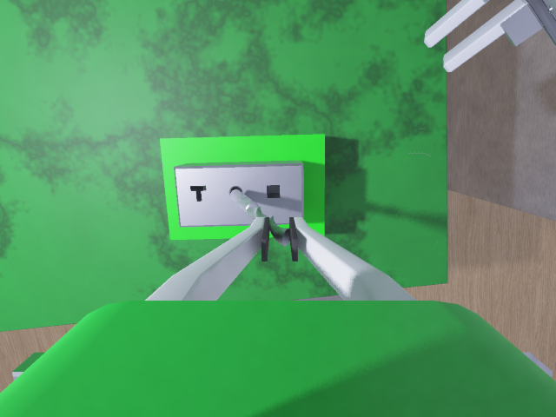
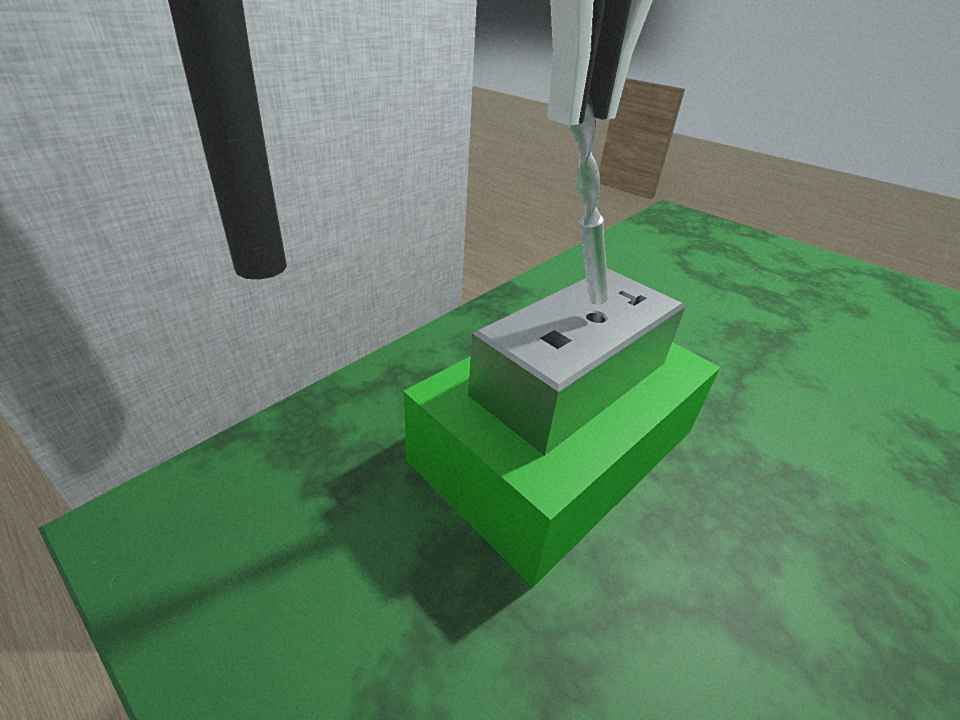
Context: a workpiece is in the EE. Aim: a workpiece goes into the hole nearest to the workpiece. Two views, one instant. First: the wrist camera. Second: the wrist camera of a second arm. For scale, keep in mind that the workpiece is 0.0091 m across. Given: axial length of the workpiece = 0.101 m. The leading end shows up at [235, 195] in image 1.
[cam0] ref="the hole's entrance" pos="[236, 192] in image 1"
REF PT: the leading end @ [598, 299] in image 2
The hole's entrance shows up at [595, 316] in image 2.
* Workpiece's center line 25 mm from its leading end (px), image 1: [244, 202]
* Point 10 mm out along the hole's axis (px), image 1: [234, 194]
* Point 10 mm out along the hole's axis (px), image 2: [600, 298]
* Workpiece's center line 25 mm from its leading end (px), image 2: [594, 257]
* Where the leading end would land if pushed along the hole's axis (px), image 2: [594, 317]
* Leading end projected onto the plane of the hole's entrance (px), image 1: [237, 192]
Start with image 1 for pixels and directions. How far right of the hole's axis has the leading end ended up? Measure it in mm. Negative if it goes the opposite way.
+1.0
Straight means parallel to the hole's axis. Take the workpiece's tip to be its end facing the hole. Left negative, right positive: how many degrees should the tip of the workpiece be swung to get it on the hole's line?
22°
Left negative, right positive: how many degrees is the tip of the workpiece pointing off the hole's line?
-22°
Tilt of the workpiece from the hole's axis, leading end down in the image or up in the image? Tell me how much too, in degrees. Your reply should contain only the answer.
3 deg up
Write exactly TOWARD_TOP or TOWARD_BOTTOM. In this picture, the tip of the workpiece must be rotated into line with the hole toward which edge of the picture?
TOWARD_BOTTOM
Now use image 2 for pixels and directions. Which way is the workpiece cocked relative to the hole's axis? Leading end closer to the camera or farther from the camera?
Farther
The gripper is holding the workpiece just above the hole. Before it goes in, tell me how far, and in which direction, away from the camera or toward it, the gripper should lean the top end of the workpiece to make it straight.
17 degrees, away from the camera
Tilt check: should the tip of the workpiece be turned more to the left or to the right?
left
